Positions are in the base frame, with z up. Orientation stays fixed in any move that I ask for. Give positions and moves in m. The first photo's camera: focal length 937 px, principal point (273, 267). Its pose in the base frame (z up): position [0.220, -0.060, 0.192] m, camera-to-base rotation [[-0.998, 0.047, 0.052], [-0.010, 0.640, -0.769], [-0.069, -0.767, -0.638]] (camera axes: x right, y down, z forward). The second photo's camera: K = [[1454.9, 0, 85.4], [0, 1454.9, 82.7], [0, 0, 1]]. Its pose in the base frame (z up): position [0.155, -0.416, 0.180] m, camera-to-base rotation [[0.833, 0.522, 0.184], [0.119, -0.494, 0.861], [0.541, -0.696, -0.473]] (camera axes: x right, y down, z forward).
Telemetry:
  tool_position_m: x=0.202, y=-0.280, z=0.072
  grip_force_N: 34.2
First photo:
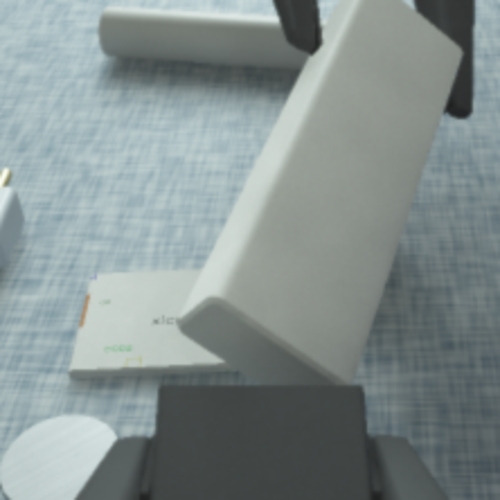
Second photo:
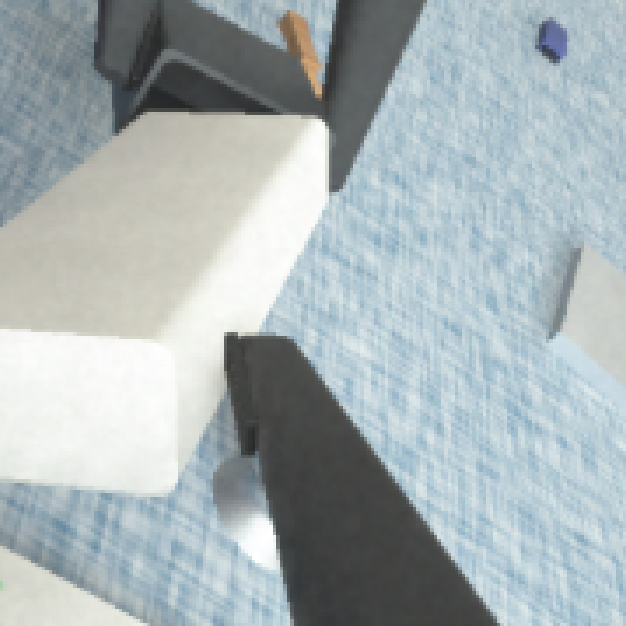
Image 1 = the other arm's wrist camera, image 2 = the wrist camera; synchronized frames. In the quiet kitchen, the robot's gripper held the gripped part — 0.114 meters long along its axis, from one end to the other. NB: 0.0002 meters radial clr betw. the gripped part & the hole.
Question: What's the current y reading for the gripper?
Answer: -0.280
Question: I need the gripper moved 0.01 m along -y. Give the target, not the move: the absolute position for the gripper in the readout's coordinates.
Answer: x=0.202, y=-0.290, z=0.072
